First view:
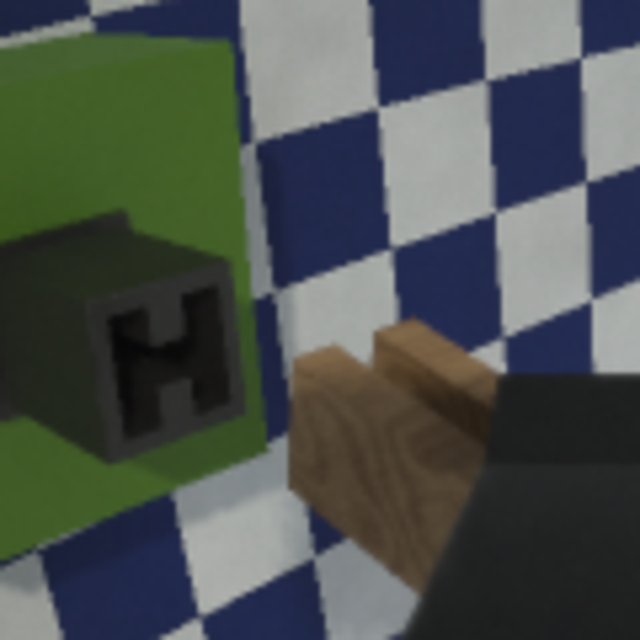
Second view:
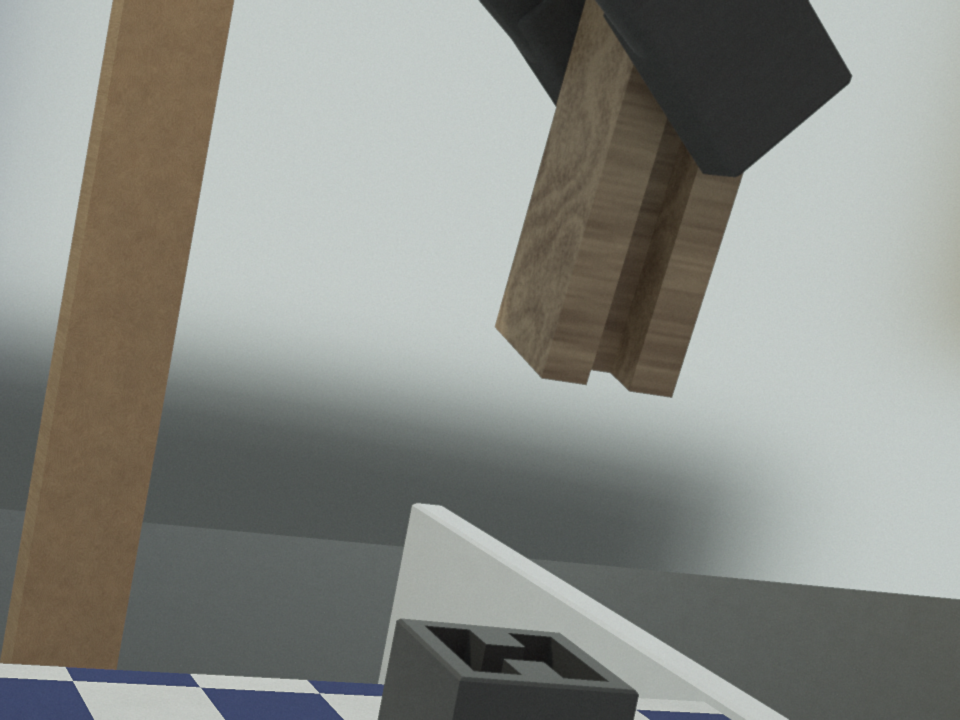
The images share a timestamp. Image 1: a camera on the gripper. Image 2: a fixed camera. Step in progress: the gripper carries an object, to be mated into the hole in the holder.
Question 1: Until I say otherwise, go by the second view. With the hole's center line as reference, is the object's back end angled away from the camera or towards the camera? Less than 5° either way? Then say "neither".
towards
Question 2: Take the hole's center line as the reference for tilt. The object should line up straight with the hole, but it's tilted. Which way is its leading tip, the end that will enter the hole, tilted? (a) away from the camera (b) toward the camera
a
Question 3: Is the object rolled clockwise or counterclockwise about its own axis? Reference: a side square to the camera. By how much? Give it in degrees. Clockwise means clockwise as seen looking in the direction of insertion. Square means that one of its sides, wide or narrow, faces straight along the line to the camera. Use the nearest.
26.7° counterclockwise
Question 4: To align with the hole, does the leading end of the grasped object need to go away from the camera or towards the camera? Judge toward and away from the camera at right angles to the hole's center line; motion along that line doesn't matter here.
towards
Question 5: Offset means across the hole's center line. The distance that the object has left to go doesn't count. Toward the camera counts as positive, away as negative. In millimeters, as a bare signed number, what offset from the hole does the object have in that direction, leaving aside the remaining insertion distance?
-4
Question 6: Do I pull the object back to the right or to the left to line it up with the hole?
left
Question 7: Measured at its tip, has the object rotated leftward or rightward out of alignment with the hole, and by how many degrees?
Leftward, 5.2°
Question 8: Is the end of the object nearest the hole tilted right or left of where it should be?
left
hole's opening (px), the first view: (171,362)
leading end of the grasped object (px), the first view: (349,402)
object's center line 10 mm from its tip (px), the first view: (406,443)
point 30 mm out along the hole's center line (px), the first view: (304,419)
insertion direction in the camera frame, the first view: [-0.74, -0.32, 0.59]
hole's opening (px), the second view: (514,653)
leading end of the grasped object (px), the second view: (581,361)
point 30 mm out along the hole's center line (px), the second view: (562,409)
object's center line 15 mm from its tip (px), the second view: (616,244)
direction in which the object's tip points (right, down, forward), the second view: [-0.26, 0.92, 0.29]
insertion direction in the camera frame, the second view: [-0.19, 0.98, 0.09]
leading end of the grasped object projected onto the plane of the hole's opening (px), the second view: (524,647)
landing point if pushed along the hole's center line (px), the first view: (185,336)
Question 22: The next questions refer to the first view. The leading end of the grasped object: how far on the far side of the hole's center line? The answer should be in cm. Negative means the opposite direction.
0.0
